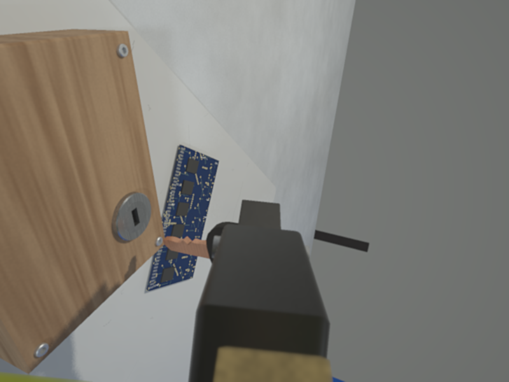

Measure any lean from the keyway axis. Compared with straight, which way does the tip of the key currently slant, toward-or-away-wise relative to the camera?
Away from the camera

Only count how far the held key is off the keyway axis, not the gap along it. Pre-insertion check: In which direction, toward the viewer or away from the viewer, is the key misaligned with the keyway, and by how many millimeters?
Away from the viewer, 8.2 mm

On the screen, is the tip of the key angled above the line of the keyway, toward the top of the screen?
No

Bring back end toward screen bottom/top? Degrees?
Toward screen bottom, 4°

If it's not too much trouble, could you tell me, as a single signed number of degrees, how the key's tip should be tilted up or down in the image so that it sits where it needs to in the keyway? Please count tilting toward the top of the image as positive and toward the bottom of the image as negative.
+4°

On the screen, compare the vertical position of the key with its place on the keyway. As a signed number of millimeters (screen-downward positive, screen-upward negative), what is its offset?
+5.5 mm
